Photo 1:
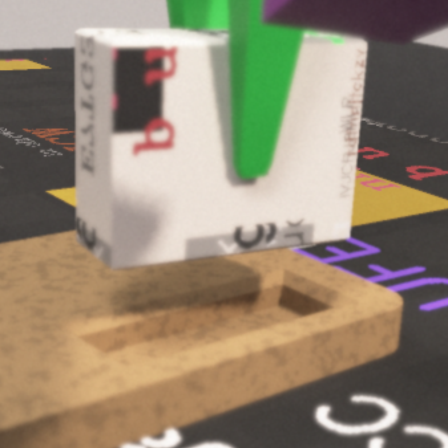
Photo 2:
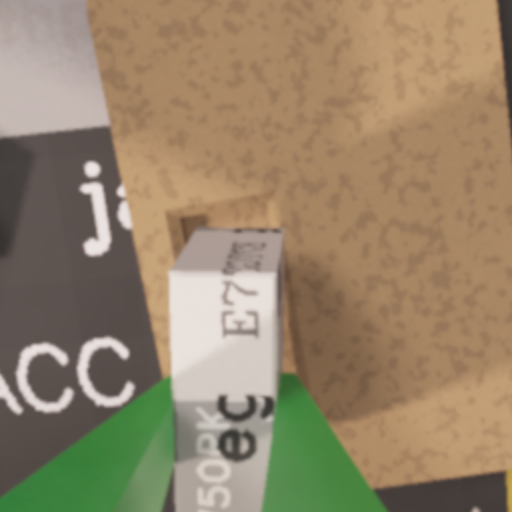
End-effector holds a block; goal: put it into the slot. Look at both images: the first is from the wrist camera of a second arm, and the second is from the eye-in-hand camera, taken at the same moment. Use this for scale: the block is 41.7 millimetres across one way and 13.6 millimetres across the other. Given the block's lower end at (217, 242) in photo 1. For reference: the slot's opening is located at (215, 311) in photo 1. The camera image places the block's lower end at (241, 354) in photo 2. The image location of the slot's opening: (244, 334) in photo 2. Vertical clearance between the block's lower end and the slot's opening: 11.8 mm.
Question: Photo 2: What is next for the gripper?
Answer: Twist the block 10° counterclockwise, as seen from its tail end. Then guide it straight in.
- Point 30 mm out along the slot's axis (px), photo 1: (223, 129)
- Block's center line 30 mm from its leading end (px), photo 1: (225, 50)
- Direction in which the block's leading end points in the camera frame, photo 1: [-0.06, 0.93, 0.35]
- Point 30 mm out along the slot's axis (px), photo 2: (230, 391)
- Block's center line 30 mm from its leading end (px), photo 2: (225, 421)
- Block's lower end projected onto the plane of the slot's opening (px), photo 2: (246, 333)
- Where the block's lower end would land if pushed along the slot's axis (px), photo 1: (214, 311)
